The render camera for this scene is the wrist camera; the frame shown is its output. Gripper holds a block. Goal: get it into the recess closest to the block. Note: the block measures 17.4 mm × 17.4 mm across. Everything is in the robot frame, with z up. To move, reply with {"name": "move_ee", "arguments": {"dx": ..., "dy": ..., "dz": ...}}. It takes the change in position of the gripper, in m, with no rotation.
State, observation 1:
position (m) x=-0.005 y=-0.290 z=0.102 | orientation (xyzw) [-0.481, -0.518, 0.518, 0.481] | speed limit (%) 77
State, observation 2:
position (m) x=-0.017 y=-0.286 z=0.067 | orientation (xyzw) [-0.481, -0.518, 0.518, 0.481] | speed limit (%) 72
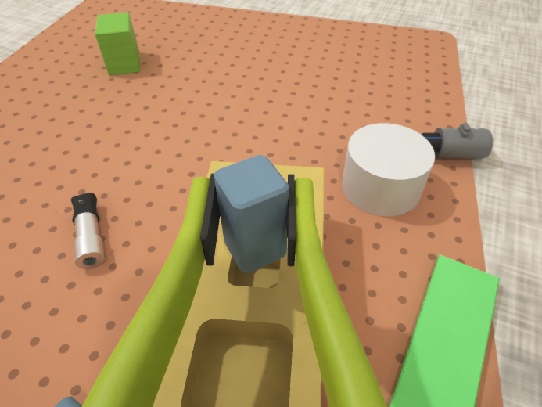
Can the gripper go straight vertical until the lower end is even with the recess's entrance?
{"name": "move_ee", "arguments": {"dx": 0.000, "dy": 0.000, "dz": -0.011}}
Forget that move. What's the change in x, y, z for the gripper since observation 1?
x=-0.012 y=0.004 z=-0.035
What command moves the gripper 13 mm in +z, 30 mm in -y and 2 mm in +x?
{"name": "move_ee", "arguments": {"dx": 0.002, "dy": -0.030, "dz": 0.013}}
